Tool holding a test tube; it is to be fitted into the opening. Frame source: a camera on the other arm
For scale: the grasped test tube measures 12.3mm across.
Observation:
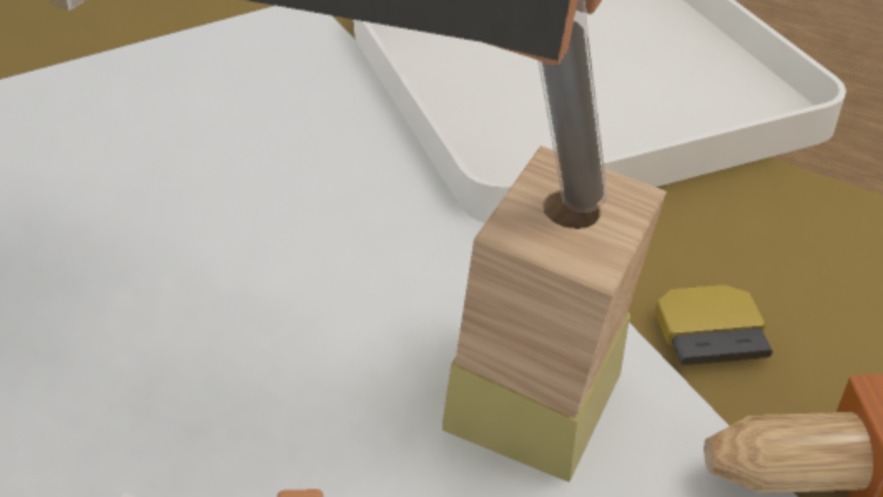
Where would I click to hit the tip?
(584, 196)

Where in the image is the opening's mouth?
(571, 208)

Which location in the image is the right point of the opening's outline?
(599, 215)

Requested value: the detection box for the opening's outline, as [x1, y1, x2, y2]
[543, 189, 599, 227]

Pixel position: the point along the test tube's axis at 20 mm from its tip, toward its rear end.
(577, 147)

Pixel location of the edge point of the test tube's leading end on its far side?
(587, 181)

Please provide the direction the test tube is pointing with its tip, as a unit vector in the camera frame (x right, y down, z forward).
[0.24, 0.62, 0.75]

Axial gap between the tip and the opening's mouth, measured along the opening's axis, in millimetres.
4 mm

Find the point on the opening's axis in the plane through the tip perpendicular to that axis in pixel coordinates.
(574, 197)

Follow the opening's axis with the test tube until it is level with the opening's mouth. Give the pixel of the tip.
(582, 208)

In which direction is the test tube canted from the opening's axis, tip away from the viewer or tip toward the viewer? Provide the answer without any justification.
Away

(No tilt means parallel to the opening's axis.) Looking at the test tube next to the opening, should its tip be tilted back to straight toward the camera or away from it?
Its tip should be tilted back toward the camera.

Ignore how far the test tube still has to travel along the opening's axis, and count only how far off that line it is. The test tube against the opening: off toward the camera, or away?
away

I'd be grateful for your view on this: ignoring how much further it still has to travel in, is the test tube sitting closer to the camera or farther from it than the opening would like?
farther

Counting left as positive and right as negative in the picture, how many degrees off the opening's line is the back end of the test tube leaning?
14°

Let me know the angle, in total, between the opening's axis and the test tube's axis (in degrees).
19 degrees
